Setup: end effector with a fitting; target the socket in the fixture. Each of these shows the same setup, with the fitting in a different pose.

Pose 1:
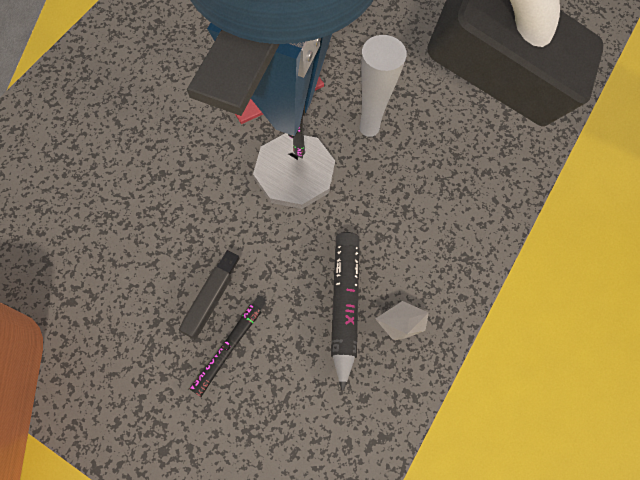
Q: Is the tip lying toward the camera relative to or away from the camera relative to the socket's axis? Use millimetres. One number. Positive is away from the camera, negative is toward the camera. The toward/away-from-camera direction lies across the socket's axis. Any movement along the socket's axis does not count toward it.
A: -1.7
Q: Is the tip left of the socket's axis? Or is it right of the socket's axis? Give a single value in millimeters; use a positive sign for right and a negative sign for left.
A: 3.4
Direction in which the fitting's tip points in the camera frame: [-0.01, 0.35, 0.94]
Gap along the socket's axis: 1.7 mm

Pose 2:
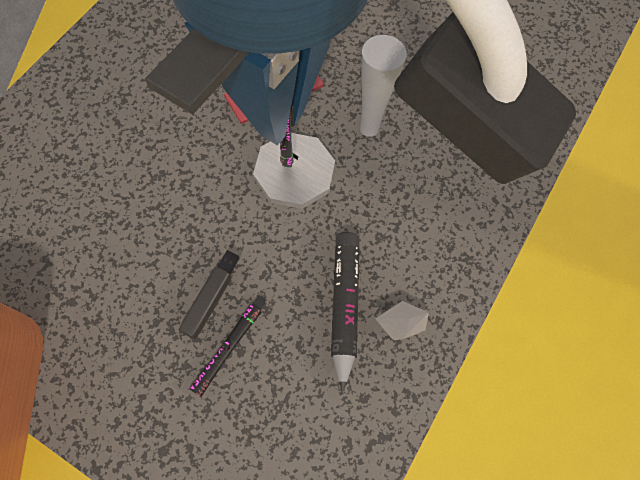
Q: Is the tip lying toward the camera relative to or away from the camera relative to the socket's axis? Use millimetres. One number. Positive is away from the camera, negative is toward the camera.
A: -7.7
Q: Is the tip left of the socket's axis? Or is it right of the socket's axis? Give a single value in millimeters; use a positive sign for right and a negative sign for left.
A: -4.4
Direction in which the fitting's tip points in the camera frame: [-0.03, 0.36, 0.93]
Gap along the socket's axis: 0.5 mm

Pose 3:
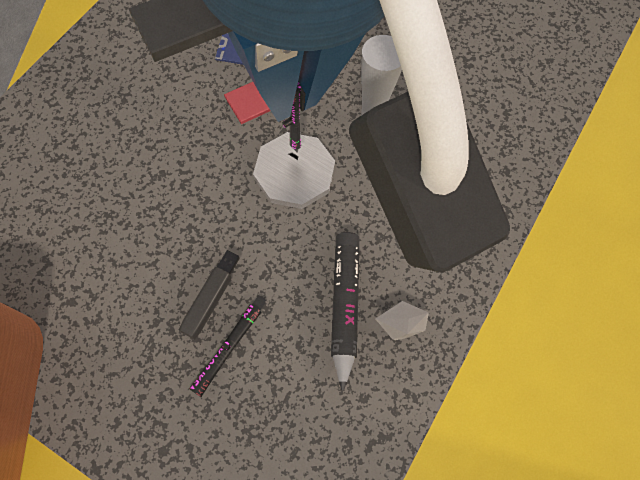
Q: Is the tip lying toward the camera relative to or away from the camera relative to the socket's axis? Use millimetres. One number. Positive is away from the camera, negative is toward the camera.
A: -1.1
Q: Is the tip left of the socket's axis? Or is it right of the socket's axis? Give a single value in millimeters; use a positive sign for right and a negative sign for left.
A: 1.1
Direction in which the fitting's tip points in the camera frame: [-0.03, 0.36, 0.93]
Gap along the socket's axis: 8.5 mm

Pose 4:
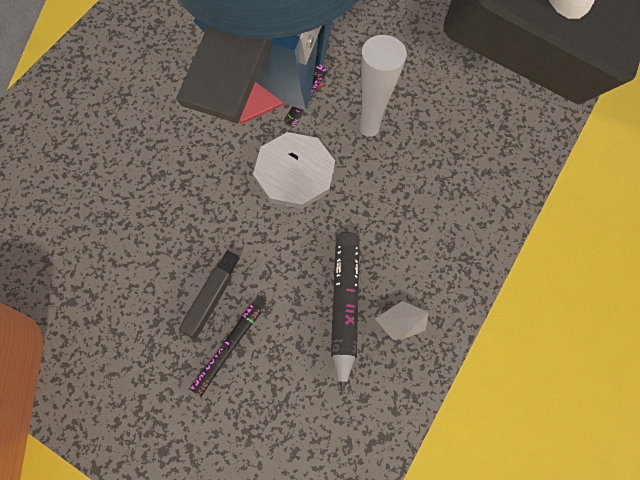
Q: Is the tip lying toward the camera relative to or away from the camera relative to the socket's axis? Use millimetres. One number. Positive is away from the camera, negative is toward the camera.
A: 3.8
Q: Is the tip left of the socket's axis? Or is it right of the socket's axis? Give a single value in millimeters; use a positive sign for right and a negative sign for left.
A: -2.2
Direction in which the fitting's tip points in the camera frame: [-0.28, 0.22, 0.94]
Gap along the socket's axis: 27.7 mm

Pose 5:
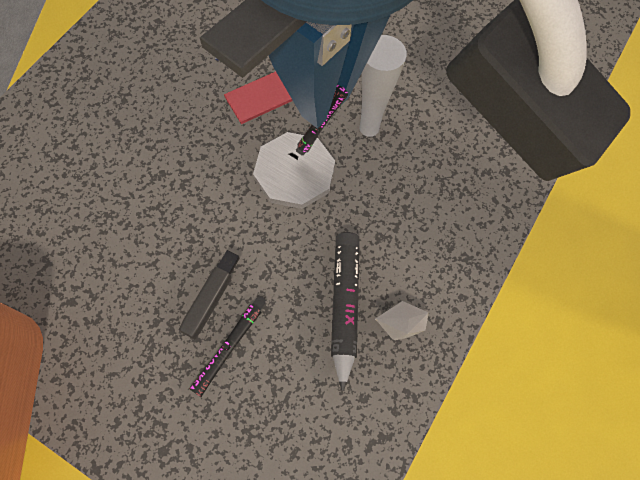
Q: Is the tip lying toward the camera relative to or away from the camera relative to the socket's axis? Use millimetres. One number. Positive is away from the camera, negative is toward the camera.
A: -2.3
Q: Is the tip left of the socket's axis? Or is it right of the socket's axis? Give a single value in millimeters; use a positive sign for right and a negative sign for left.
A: 3.4
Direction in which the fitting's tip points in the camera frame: [-0.37, 0.37, 0.85]
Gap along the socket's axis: 6.9 mm

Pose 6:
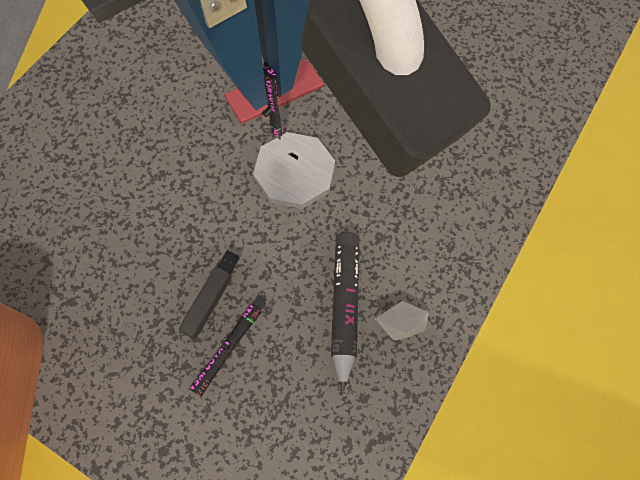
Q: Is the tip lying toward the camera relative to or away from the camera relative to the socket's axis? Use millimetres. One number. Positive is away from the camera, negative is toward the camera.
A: 4.8
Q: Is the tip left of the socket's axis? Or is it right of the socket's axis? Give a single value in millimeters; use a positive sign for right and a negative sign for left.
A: -9.1
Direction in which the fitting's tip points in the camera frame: [0.01, 0.32, 0.95]
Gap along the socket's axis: 14.3 mm

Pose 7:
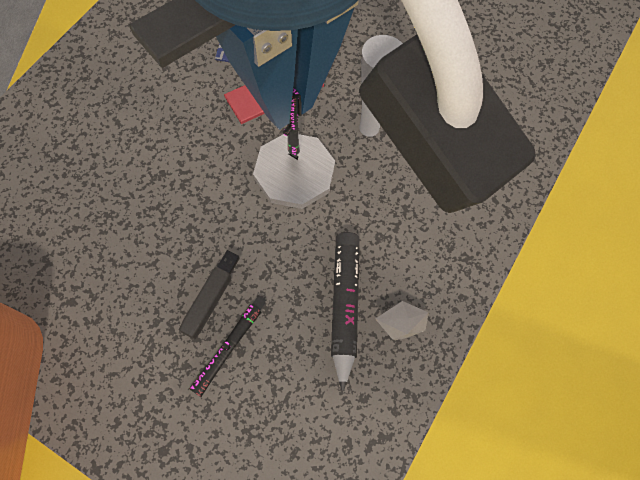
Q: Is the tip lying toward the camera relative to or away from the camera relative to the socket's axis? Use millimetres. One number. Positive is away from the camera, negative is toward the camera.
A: -0.1
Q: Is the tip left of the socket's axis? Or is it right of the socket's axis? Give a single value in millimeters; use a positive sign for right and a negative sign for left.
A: 0.0
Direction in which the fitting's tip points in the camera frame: [-0.02, 0.37, 0.93]
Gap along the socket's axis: 0.2 mm

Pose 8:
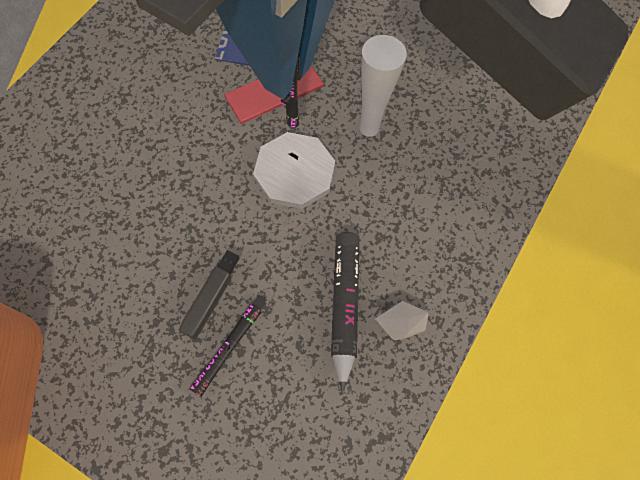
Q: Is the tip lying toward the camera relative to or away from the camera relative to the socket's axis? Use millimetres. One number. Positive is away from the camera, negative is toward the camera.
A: 0.0
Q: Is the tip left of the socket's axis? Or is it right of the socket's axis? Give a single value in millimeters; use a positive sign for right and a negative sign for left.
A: 0.0
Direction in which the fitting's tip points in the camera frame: [-0.03, 0.36, 0.93]
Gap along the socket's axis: 30.0 mm
